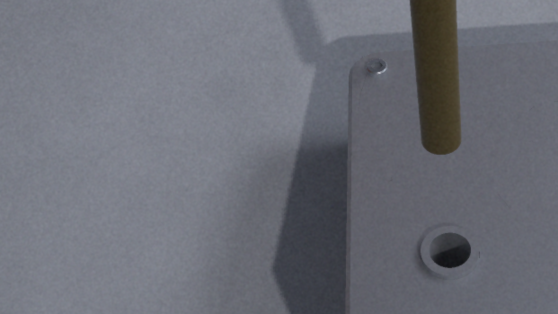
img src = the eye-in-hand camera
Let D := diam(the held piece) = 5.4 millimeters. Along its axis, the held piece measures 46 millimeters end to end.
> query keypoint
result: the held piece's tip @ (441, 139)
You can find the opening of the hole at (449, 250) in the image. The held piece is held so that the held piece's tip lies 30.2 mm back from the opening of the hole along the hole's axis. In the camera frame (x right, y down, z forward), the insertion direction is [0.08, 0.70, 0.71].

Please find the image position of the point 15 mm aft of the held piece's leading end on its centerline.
(436, 60)
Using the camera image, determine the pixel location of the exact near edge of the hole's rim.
(451, 267)
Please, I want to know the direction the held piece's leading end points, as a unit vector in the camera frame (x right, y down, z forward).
[0.08, 0.70, 0.71]
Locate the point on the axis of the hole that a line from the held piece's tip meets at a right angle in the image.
(442, 123)
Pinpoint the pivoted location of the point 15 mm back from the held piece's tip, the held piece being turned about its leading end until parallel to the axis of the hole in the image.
(436, 60)
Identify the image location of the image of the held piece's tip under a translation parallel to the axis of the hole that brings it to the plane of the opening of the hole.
(449, 265)
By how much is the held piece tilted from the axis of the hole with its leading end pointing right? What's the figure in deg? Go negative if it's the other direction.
0
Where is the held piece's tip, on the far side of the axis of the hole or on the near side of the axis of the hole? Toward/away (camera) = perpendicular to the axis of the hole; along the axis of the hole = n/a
Near side
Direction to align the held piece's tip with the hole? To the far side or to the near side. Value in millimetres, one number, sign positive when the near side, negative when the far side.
-3
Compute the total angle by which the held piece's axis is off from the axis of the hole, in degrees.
0
